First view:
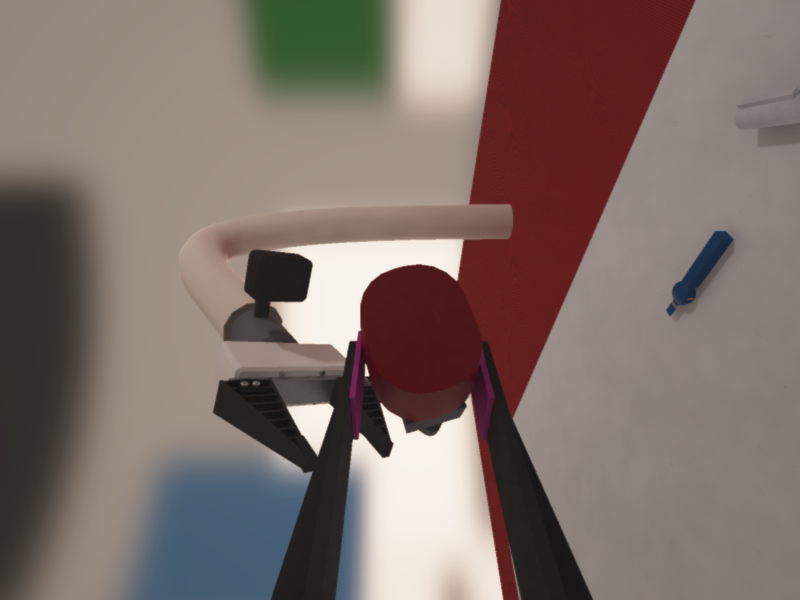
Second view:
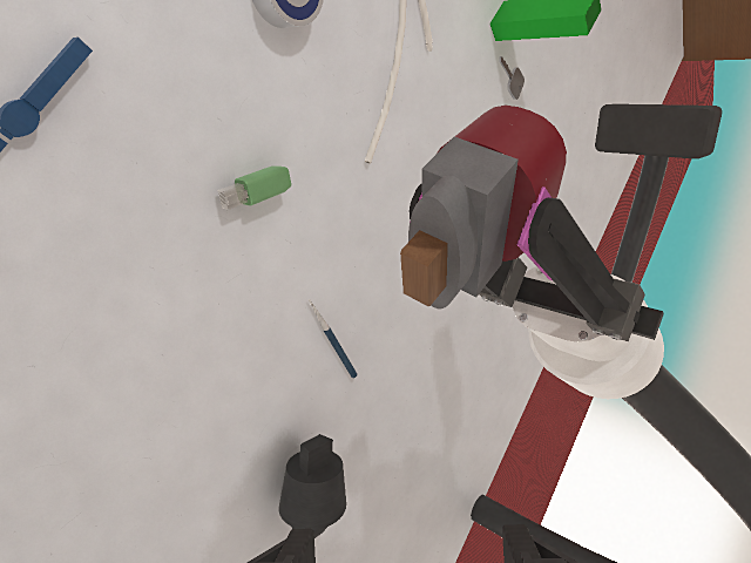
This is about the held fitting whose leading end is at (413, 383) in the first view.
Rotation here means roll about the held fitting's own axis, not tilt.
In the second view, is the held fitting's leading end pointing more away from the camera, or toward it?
Toward

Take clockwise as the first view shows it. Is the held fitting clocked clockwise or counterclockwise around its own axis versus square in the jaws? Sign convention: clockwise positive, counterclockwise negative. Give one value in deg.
-16.4

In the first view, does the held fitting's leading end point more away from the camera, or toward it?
Away
